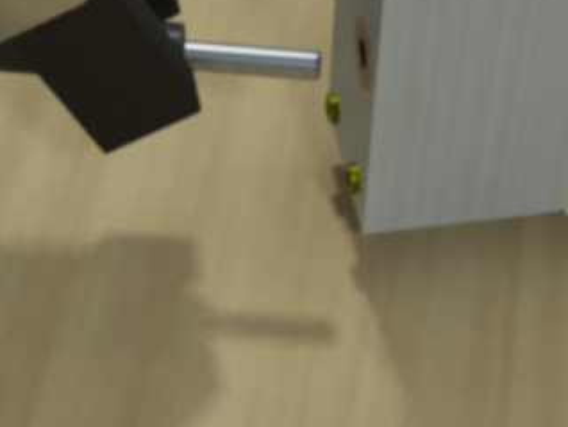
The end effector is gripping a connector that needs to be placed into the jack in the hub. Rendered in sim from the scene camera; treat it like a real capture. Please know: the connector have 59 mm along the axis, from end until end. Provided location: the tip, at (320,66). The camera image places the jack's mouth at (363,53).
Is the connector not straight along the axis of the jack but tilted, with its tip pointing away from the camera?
No

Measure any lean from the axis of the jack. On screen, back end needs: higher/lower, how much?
Lower, 10.4°
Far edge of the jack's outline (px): (359,53)
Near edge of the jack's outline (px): (366,52)
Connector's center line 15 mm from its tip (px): (204,56)
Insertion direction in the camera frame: [0.98, -0.11, 0.14]
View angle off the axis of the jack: 78.8°
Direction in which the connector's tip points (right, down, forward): [1.00, 0.08, -0.04]
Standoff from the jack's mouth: 5.7 mm
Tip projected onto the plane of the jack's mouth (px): (364,61)
